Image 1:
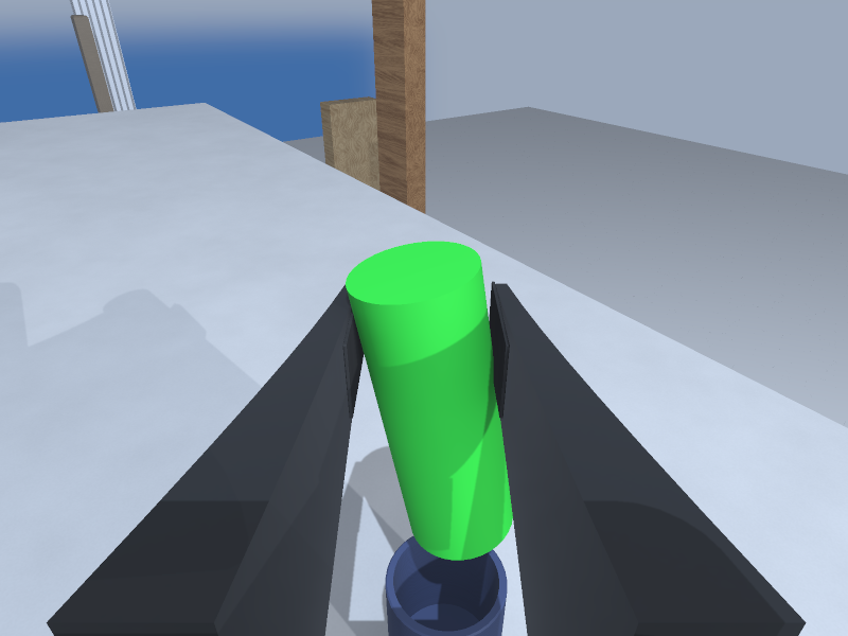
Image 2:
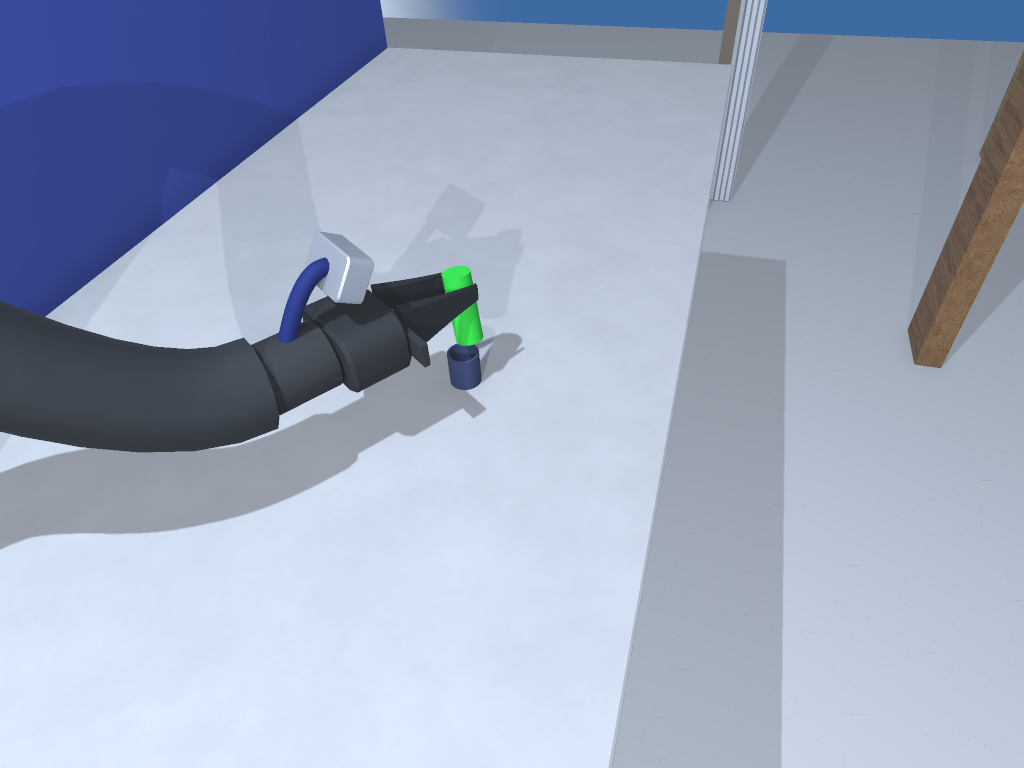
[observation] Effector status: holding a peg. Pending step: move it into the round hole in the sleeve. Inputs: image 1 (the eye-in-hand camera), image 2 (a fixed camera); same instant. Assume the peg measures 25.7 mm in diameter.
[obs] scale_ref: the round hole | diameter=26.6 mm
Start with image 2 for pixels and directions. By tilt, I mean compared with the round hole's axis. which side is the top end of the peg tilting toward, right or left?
left
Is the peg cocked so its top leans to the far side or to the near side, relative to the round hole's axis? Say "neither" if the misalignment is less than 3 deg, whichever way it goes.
Far side
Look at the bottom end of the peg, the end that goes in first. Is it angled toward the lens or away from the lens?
toward
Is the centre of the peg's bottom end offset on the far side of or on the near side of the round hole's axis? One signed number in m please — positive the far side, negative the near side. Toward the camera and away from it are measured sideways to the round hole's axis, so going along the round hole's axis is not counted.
+0.0006
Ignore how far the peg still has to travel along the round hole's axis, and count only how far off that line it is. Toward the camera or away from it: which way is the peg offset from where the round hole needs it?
Away
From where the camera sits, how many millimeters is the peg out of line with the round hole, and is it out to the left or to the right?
7.9 mm, to the right
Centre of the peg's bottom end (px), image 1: (461,513)
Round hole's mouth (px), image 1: (446,578)
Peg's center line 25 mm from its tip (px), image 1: (446,439)
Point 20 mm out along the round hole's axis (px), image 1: (447,525)
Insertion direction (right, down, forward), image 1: [0.00, 0.86, 0.50]
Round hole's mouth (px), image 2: (462,352)
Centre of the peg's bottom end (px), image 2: (469,338)
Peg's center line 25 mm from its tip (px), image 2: (464,315)
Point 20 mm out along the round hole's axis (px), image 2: (460,335)
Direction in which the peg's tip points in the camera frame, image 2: [0.14, 0.81, 0.57]
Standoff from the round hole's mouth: 0.0153 m
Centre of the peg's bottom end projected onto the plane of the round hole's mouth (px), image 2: (471,350)
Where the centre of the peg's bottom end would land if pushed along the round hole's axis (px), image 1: (459,553)
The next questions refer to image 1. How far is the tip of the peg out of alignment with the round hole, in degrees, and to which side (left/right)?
9 degrees, right
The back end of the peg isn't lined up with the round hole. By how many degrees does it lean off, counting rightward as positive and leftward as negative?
-9°
